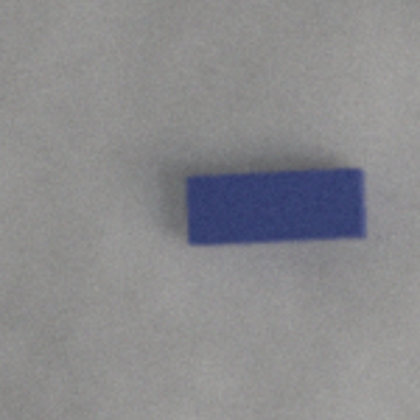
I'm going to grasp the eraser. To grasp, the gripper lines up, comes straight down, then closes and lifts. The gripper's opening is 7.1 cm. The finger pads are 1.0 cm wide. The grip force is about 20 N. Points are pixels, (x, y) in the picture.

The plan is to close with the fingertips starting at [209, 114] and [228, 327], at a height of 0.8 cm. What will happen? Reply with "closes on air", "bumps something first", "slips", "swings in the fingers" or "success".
success
